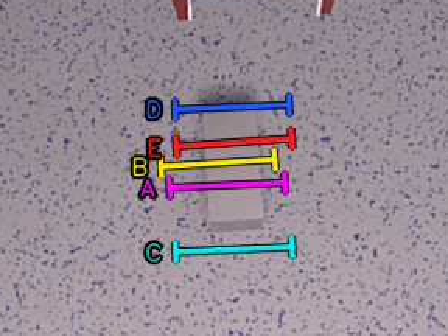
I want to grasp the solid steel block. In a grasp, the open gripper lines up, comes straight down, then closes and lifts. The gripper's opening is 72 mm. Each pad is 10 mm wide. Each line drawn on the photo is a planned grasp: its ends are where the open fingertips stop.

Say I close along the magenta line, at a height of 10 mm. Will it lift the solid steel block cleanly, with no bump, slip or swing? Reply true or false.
true
